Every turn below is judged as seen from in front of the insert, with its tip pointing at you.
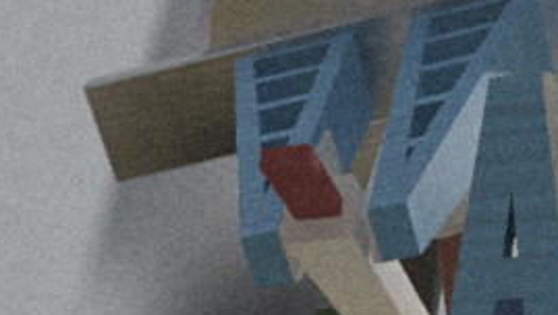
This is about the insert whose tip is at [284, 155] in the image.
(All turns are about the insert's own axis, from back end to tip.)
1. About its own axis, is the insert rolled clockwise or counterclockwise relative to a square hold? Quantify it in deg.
Clockwise, 7°

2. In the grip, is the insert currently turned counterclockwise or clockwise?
Clockwise

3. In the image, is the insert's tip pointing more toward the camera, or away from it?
Toward
